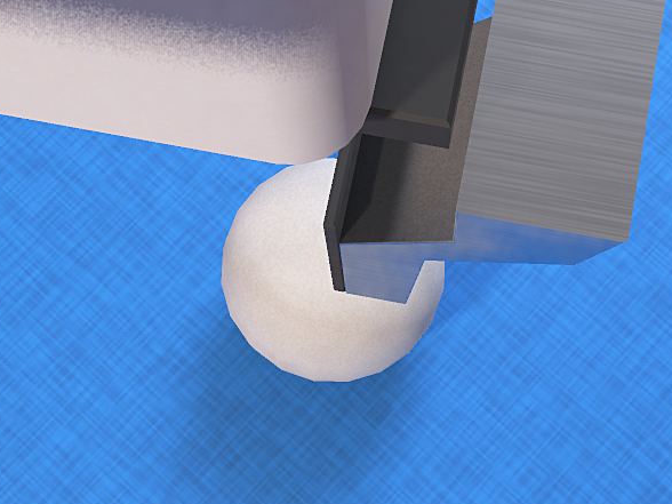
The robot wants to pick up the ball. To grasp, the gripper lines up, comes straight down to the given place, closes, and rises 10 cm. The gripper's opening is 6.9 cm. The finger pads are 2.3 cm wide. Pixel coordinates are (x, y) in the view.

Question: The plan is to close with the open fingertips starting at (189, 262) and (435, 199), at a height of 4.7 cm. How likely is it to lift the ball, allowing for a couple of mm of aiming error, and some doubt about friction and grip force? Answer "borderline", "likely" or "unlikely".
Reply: borderline
